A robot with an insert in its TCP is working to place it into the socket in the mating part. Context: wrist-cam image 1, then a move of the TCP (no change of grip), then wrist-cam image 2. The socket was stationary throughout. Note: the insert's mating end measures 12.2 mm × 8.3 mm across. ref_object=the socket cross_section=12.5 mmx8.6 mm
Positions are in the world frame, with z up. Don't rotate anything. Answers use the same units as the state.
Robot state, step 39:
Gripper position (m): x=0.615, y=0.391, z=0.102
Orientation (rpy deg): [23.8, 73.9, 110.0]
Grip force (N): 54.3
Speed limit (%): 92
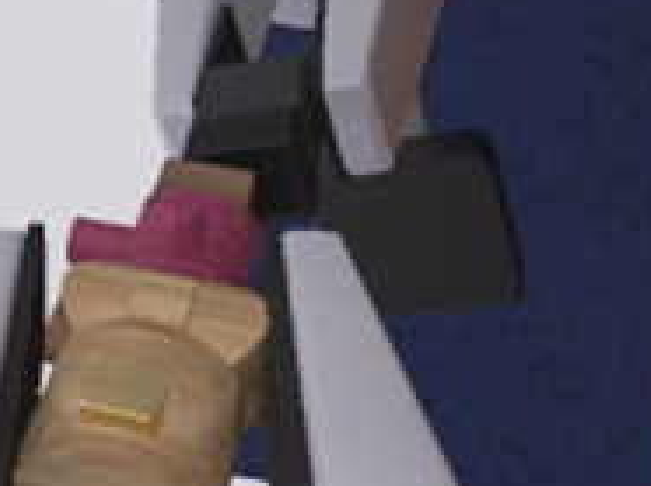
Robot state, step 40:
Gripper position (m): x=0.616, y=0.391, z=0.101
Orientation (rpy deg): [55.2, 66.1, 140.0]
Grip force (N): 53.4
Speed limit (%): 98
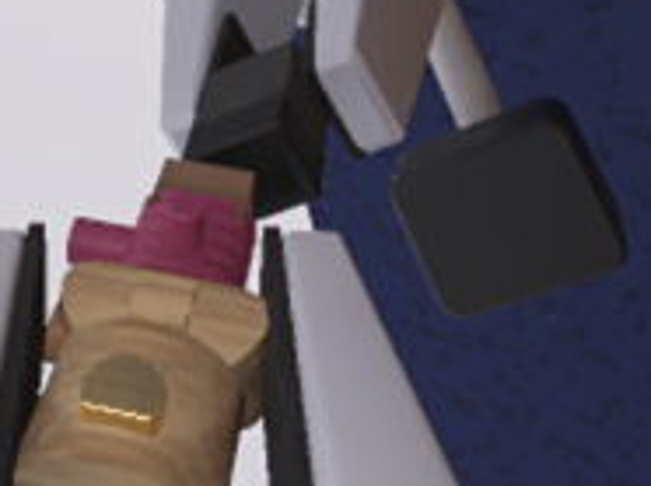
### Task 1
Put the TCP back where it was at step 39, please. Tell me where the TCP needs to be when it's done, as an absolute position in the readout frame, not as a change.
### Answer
x=0.615, y=0.391, z=0.102
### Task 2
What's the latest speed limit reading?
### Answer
98%
